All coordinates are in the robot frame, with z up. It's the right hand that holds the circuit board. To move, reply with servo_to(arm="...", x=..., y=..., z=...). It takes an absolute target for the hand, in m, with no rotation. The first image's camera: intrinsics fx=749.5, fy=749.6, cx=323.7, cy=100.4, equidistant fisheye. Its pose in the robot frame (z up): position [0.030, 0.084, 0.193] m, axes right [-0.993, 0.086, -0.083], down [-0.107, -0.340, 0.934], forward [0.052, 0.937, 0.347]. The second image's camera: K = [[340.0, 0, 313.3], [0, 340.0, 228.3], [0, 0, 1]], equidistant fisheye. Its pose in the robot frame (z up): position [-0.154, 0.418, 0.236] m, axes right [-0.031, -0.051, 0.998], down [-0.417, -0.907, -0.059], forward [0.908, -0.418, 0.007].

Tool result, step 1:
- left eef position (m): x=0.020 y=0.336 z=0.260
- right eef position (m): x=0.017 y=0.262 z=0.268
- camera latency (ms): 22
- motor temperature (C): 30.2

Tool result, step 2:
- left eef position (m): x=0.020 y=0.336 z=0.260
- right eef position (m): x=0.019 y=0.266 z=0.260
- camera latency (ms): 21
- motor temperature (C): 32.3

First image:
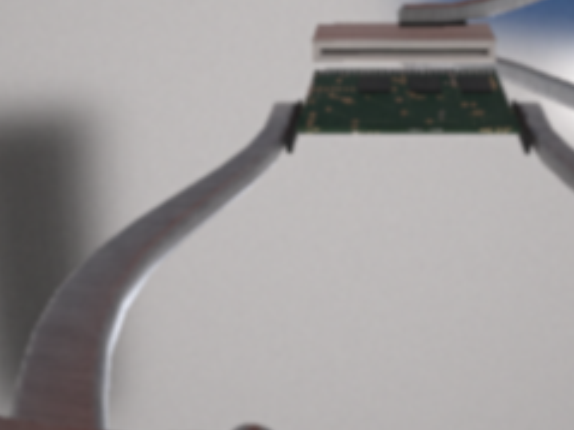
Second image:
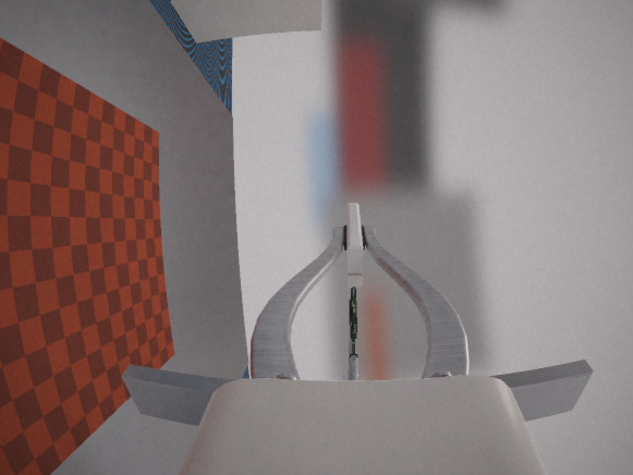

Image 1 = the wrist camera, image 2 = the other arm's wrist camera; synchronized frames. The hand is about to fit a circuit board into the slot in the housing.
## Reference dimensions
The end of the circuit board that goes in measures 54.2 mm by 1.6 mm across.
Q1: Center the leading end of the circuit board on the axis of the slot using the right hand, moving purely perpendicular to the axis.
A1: servo_to(arm="right", x=0.019, y=0.266, z=0.260)

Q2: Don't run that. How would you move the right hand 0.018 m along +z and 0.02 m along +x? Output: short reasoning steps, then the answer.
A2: Now at x=0.019 y=0.266 z=0.260
Move by x=0.020 y=0.000 z=0.018
x: 0.019 + 0.020 = 0.039
y: 0.266 + 0.000 = 0.266
z: 0.260 + 0.018 = 0.278
Answer: servo_to(arm="right", x=0.039, y=0.266, z=0.278)

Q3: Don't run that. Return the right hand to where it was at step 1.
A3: servo_to(arm="right", x=0.017, y=0.262, z=0.268)
